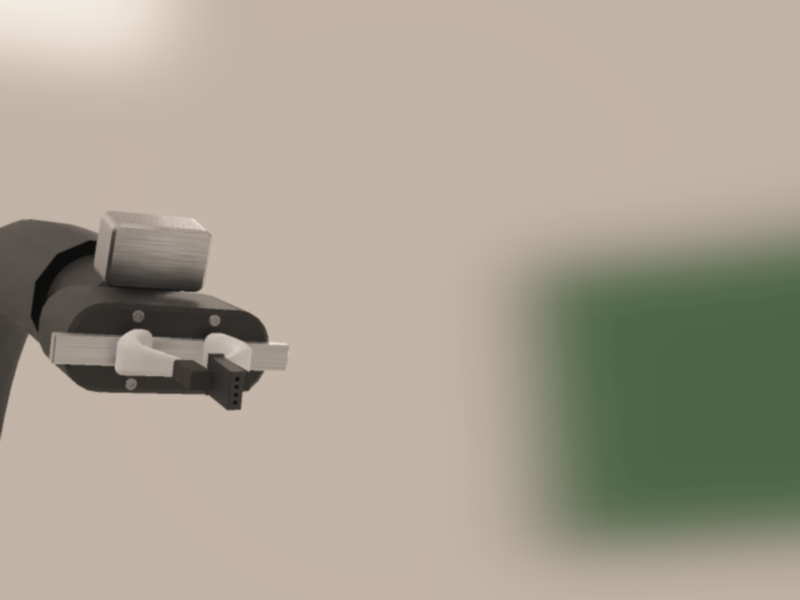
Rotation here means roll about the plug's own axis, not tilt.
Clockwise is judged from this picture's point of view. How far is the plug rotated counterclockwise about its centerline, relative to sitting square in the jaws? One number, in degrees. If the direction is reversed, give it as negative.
2.9

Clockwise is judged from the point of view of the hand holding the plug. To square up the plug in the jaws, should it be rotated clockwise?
No
